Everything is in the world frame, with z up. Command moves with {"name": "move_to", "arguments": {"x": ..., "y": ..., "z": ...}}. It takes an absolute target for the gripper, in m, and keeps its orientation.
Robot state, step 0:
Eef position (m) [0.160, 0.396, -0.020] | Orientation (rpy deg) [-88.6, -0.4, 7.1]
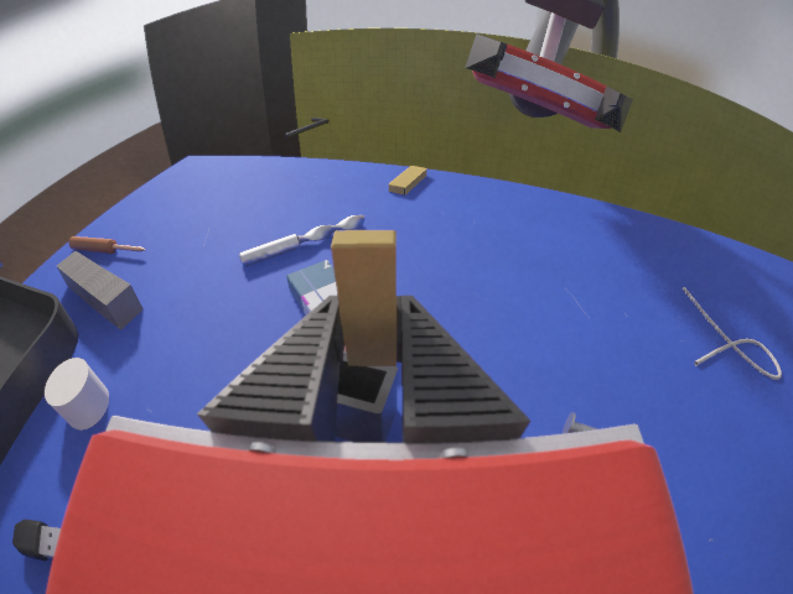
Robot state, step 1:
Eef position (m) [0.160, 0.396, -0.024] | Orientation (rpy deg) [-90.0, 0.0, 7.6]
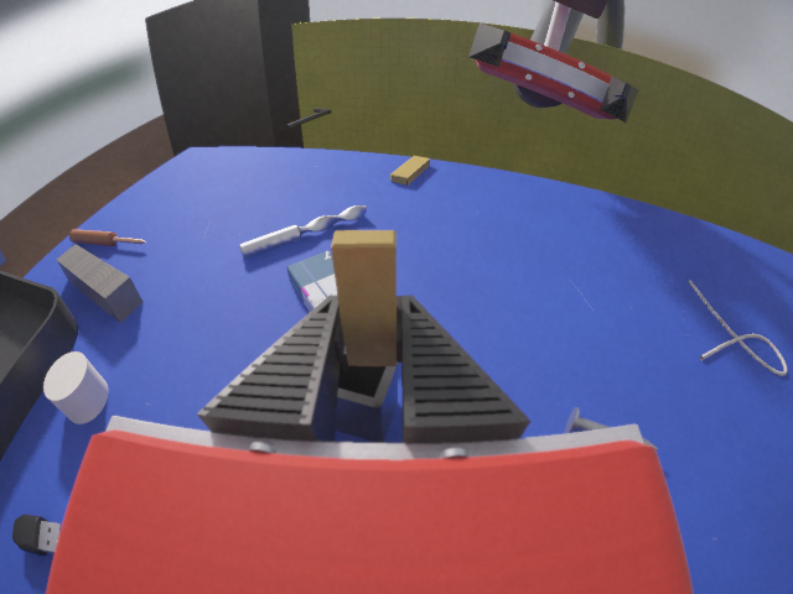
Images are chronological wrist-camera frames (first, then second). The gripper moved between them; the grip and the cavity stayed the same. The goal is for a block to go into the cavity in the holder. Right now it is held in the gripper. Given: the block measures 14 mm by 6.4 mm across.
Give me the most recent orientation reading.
[-90.0, 0.0, 7.6]
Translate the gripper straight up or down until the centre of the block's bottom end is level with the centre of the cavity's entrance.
{"name": "move_to", "arguments": {"x": 0.160, "y": 0.396, "z": -0.032}}
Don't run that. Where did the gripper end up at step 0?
[0.160, 0.396, -0.020]
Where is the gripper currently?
[0.160, 0.396, -0.024]
